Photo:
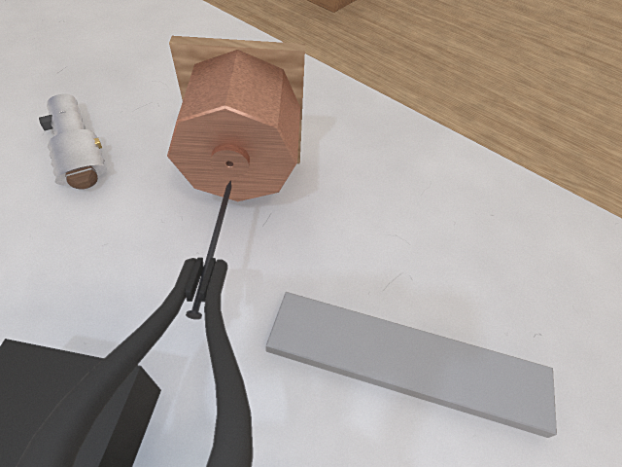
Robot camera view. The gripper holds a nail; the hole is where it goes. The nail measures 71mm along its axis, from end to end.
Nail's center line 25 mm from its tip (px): (219, 221)
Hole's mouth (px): (229, 164)

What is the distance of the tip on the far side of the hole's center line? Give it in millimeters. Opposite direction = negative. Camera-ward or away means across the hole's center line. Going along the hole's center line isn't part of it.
9

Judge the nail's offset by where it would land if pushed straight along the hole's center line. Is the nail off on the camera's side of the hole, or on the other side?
the other side
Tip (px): (230, 180)
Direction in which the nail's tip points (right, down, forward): [0.09, -0.81, 0.58]
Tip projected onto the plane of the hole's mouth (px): (231, 177)

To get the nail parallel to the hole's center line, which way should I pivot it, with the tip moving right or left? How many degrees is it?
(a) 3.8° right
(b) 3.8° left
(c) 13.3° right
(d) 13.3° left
b

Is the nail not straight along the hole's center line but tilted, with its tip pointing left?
No
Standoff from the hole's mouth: 2 mm

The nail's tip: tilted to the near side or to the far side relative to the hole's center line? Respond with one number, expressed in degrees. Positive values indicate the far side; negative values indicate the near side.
-1.2
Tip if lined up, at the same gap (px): (228, 167)
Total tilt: 4.0°
